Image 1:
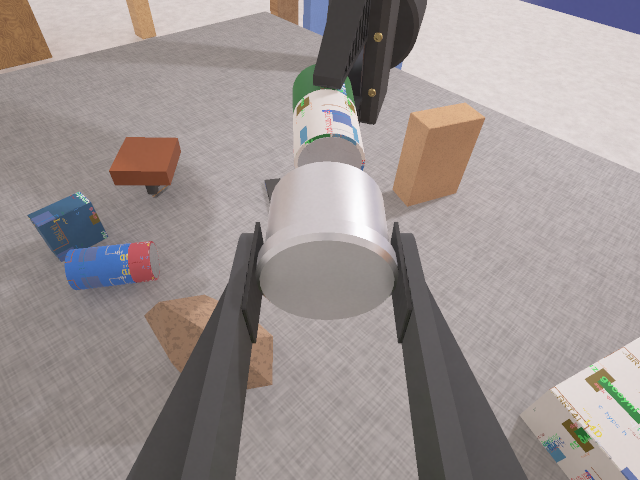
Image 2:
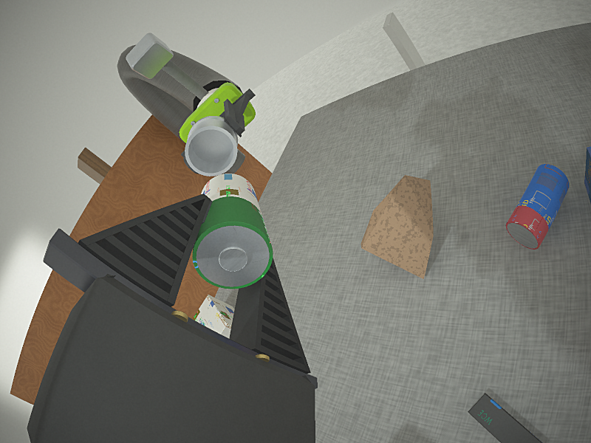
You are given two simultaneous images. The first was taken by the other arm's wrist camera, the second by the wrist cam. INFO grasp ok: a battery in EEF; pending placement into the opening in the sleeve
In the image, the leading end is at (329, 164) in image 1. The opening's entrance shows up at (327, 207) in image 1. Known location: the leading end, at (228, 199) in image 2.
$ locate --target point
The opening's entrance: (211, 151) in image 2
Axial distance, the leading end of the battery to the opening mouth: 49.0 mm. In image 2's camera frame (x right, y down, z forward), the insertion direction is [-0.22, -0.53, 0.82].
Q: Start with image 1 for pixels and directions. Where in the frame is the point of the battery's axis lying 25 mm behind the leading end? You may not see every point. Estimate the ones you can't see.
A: (326, 131)
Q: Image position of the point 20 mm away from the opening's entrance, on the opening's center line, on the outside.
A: (327, 171)
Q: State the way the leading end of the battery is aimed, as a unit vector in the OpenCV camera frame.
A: [0.07, 0.79, -0.61]
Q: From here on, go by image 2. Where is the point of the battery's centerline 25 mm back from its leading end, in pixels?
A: (229, 218)
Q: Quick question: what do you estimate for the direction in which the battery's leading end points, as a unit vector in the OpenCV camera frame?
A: [-0.24, -0.45, 0.86]
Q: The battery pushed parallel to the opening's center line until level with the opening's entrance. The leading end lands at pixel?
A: (227, 169)
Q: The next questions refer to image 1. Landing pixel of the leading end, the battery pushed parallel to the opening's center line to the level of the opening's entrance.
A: (330, 243)
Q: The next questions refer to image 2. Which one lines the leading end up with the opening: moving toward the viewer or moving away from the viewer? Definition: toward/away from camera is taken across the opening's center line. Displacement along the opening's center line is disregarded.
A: toward
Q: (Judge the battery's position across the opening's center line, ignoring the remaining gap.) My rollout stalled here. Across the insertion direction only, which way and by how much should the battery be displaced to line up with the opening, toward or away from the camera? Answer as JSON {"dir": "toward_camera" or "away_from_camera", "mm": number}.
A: {"dir": "toward_camera", "mm": 13}
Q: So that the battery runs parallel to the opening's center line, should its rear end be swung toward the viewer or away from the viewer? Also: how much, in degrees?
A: 5° away
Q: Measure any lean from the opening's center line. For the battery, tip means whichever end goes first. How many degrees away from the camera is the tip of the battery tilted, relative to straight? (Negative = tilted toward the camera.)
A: 5°
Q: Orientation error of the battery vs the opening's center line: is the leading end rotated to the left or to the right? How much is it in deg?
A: 0°
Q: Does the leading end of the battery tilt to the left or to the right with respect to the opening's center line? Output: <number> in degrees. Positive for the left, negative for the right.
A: 0
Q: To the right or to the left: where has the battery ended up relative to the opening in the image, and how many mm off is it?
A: To the right, 13 mm
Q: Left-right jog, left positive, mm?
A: 13 mm
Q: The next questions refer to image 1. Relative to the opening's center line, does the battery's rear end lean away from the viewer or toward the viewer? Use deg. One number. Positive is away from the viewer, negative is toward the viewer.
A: -3
